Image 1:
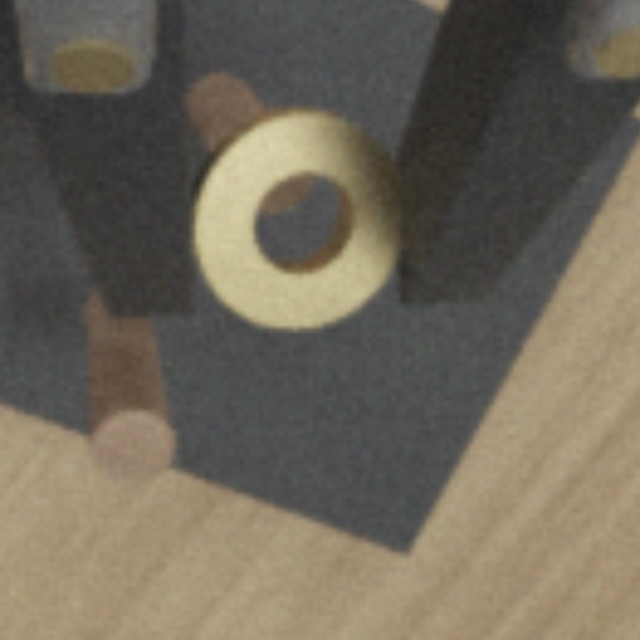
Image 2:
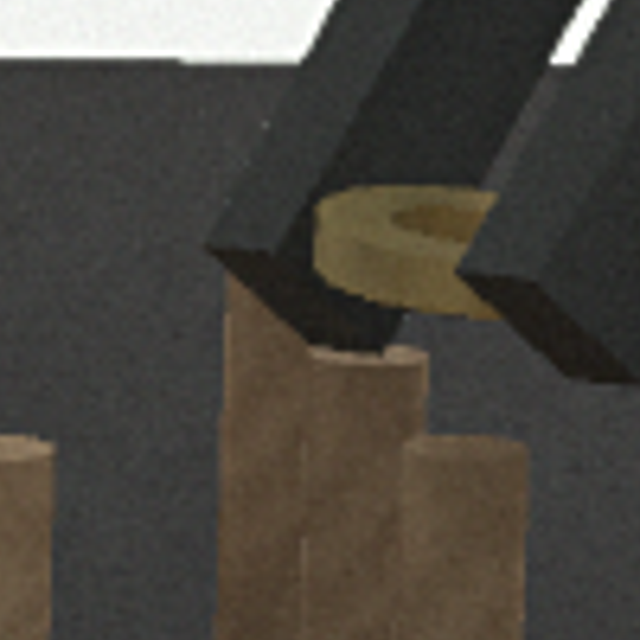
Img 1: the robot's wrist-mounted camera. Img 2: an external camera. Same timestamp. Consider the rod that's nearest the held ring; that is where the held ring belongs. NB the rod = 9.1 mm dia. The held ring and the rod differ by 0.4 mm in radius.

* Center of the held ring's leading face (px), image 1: (291, 212)
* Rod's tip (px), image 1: (272, 172)
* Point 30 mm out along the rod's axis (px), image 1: (337, 253)
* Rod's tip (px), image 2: (465, 447)
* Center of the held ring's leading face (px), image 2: (454, 279)
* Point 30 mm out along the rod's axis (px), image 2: (480, 32)
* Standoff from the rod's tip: 12 mm
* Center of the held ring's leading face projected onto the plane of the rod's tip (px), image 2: (448, 447)
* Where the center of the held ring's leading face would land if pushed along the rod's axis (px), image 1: (269, 183)
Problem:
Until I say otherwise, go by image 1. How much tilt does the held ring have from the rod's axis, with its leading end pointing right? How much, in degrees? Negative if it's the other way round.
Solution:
-6
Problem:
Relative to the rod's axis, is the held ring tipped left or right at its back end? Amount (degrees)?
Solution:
6 degrees right
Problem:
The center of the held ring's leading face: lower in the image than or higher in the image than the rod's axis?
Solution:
Lower
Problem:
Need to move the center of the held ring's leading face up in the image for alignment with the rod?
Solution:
Yes
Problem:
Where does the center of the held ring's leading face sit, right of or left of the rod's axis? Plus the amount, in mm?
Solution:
0 mm
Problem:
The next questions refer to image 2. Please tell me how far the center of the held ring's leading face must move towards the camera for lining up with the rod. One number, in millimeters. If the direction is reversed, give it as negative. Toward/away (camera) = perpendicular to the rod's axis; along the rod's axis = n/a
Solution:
-1
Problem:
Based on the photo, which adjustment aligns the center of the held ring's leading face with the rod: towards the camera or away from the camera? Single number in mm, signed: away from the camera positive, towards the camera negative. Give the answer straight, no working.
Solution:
1
